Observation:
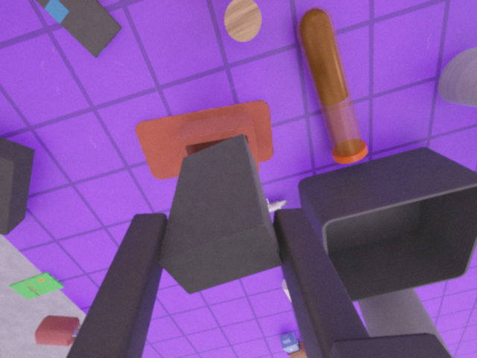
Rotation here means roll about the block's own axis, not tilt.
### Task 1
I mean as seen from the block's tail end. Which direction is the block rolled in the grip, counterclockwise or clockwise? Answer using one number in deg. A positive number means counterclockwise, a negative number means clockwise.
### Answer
23
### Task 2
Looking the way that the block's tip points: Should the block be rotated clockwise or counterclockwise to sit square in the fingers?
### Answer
Clockwise
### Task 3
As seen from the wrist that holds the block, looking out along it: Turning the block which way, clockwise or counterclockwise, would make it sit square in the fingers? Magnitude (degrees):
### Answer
Clockwise, 23°
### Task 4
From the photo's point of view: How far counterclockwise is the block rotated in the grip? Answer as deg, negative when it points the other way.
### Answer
23
